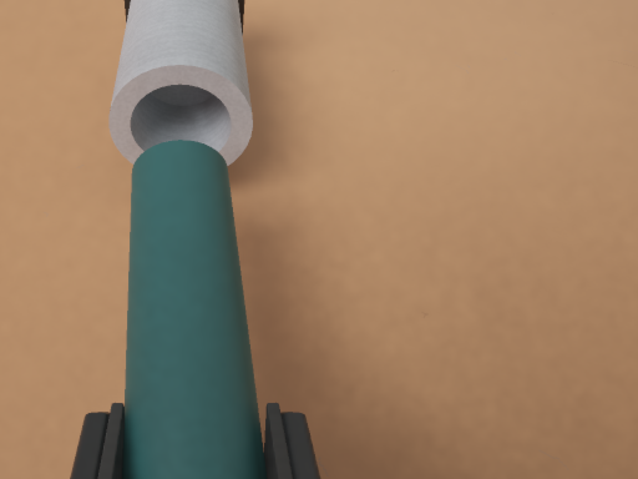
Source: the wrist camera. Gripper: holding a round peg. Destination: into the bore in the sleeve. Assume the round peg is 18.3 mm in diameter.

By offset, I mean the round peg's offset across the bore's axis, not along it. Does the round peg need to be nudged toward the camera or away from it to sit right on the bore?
Away from it
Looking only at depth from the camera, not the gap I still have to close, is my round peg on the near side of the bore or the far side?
It's on the near side.
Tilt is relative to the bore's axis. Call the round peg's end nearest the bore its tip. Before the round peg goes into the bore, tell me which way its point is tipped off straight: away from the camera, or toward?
Toward
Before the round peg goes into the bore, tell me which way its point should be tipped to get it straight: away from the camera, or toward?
Away
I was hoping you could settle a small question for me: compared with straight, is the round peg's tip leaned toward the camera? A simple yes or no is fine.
Yes
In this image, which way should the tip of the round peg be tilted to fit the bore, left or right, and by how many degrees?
Right, 3.3 degrees
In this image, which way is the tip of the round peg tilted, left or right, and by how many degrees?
Left, 3.3 degrees
